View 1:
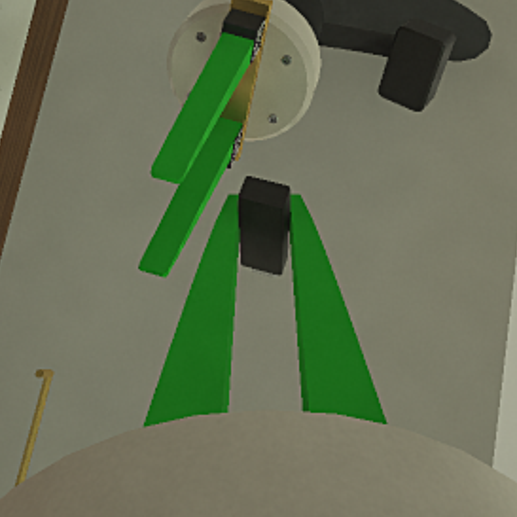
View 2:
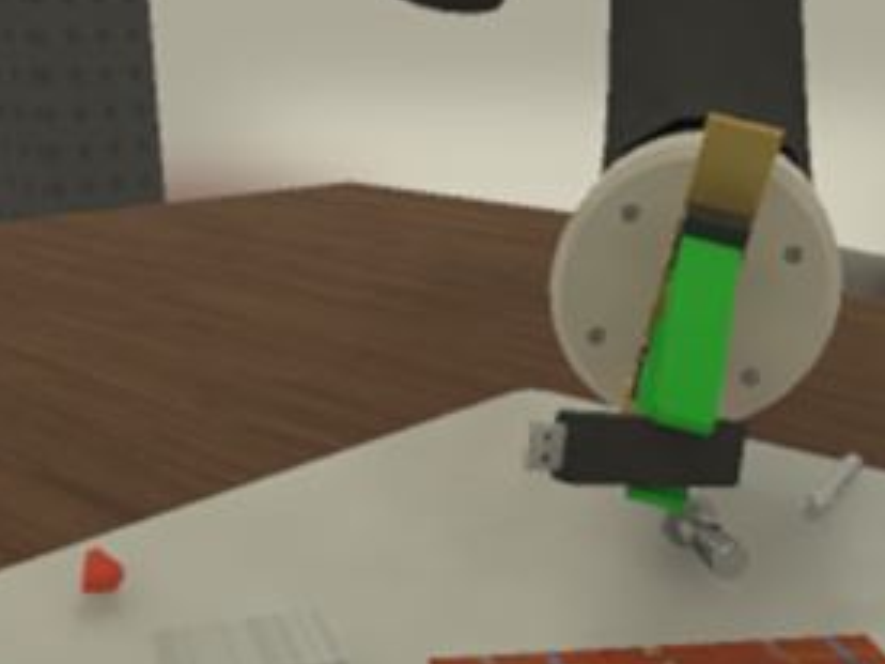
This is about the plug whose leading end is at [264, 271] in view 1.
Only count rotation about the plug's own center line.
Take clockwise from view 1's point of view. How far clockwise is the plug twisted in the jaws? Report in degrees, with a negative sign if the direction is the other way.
+17
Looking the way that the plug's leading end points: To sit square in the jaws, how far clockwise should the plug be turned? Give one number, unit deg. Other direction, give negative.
-17
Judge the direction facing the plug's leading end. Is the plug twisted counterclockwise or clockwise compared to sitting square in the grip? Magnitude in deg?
counterclockwise, 17 degrees
